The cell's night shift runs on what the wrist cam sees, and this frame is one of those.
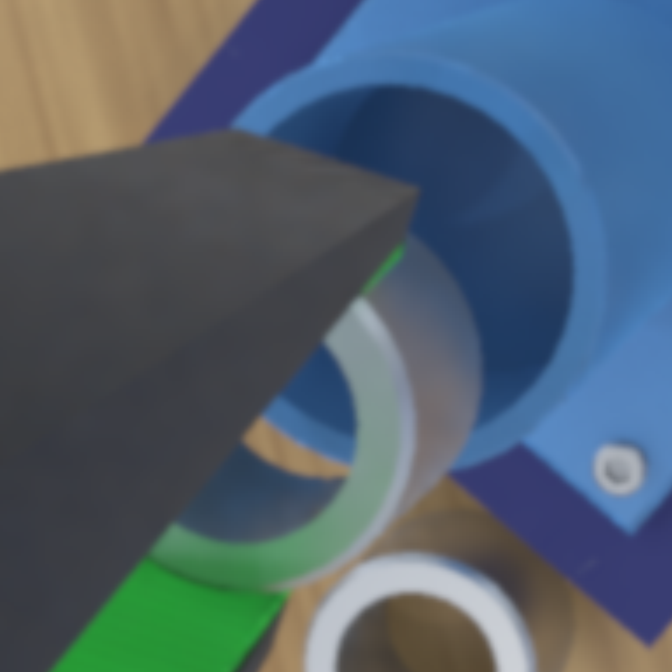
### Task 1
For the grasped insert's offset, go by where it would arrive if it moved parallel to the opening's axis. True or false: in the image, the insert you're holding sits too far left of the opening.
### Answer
True

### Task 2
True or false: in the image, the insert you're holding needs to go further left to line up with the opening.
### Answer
False

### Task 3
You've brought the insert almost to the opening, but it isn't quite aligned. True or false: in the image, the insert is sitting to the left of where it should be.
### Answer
True

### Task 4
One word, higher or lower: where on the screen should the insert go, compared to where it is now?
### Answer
higher

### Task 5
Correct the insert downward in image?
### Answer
No
